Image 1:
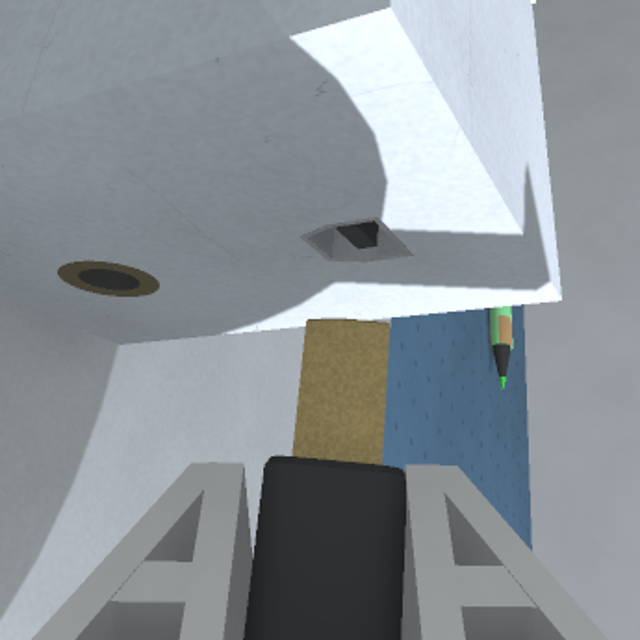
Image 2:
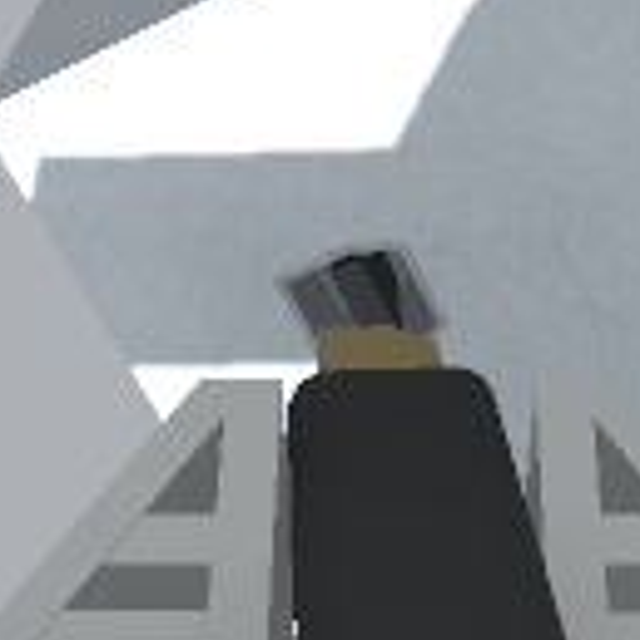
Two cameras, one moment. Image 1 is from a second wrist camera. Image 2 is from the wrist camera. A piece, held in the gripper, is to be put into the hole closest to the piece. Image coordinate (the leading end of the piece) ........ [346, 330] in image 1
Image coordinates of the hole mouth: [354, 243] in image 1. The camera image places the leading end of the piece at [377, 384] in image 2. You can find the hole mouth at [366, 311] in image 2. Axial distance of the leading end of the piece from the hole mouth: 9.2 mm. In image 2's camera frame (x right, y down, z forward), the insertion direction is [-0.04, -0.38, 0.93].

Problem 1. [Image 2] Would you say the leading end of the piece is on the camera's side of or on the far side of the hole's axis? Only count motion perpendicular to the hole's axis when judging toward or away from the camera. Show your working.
Image 2: leading end at [377, 384], hole at [366, 311]
Image 1: leading end at [346, 330], hole at [354, 243]
Let g be the gap along the axis, d the offset away from image 2's camera, and s the offset to the right in image 2
s ≈ 0.5 mm
In image 2 it looks 4.5 mm out along the axis: 0.39 g + 0.92 d = 4.5
In image 1 it looks 8.0 mm out along the axis: 0.92 g - 0.4 d + 0.01 s = 8.0
Solving: g = 9.1 mm, d = 1.0 mm
=> far side
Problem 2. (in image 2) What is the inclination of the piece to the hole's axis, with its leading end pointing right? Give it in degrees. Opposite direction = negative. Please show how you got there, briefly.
Leading end at [377, 384]
20 mm back along its center line: [402, 540]
If it were straight, that would be at [386, 547]
The difference has a component of 16.7 px right
At about 19.35 px/mm, that's 16.7 / 19.35 = 0.9 mm
Its tail end leans asin(0.9 / 20) = 3° that way, so its leading end points left
=> -3
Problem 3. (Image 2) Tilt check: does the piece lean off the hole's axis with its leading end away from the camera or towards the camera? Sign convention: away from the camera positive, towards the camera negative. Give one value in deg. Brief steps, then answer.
Leading end at [377, 384]
20 mm back along its center line: [402, 540]
If it were straight, that would be at [386, 547]
The difference has a component of 6.1 px towards the camera
At about 16.8 px/mm, that's 6.1 / 16.8 = 0.4 mm
Its tail end leans asin(0.4 / 20) = 1° that way, so its leading end points away from the camera
=> 1
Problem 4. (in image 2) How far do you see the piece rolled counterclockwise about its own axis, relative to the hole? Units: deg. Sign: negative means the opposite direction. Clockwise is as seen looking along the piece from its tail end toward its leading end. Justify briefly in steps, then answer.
Across its leading end, its midline runs from [317, 386] to [436, 382]
Matched to the hole, that would run from [324, 410] to [430, 358]
So it's rolled about 26° clockwise
=> -26
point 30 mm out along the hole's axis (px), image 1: [343, 586]
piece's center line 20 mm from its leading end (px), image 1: [327, 574]
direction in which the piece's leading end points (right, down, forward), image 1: [0.09, -0.90, 0.43]
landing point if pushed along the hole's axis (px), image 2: [374, 325]
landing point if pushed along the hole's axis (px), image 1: [350, 238]
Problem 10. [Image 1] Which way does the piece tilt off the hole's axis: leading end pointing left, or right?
right
